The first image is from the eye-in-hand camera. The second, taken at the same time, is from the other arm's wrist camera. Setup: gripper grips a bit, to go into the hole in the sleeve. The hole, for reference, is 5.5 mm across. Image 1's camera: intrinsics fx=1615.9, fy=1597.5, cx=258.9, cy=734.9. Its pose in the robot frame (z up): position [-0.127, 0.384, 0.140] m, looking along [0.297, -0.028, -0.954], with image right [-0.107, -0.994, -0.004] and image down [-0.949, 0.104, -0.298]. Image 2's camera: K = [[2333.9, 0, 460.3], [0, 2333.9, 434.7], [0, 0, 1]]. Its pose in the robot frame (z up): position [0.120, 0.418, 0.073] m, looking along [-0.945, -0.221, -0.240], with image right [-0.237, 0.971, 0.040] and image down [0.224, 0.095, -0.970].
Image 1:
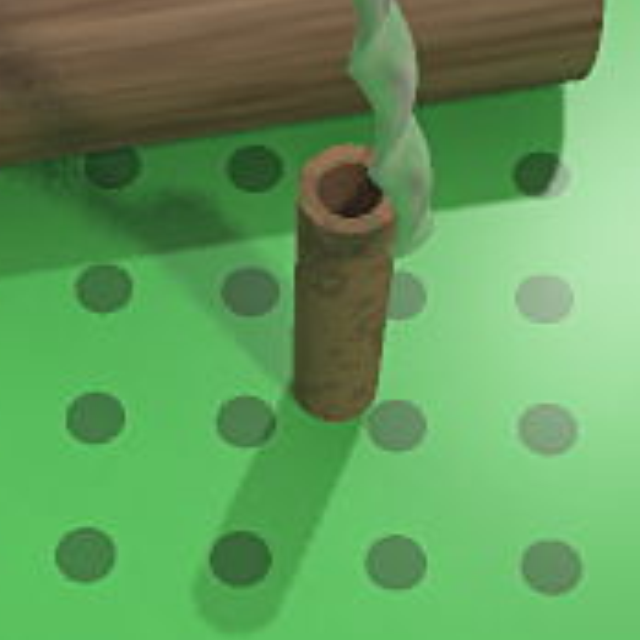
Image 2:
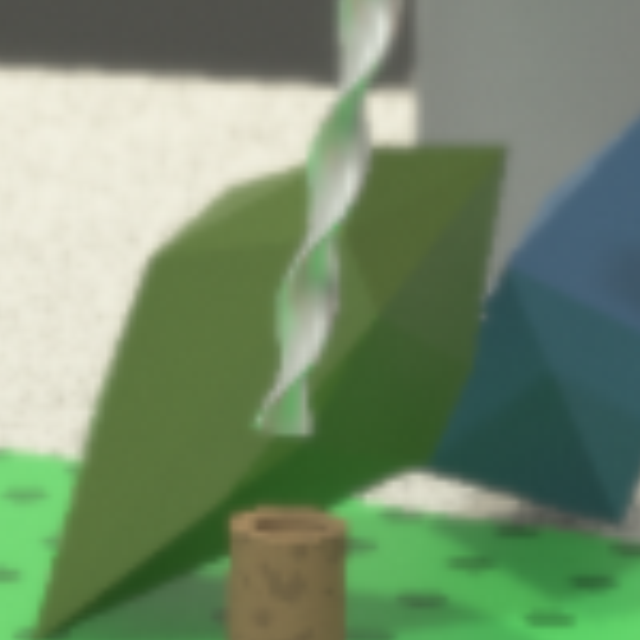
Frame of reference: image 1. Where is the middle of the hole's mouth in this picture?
[350, 188]

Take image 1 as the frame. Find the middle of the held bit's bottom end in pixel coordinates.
[411, 238]

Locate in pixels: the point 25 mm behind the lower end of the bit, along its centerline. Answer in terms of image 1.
[375, 25]

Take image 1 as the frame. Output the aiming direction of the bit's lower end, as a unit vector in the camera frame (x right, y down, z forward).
[0.19, 0.27, 0.95]

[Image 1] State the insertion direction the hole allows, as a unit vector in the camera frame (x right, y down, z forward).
[0.00, 0.30, 0.95]

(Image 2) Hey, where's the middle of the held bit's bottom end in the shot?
[281, 430]

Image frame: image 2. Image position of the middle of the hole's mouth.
[289, 524]

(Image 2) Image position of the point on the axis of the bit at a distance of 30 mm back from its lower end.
[359, 58]

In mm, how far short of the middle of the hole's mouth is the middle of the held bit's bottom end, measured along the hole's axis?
5 mm

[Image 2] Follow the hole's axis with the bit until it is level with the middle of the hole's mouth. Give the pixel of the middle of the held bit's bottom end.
[279, 490]

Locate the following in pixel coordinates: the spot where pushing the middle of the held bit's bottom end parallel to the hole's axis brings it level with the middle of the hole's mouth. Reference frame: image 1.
[406, 273]

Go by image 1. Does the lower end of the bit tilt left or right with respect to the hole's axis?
right

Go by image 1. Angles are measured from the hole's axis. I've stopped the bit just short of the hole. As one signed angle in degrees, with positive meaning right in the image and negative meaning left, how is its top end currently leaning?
-10°

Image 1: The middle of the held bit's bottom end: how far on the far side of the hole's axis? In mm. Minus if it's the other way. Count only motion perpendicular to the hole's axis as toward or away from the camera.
-8

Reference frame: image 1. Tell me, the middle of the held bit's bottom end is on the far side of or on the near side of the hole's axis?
near side

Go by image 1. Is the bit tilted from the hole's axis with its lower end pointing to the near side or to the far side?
far side

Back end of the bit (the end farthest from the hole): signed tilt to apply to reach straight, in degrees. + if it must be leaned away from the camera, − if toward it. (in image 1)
3°
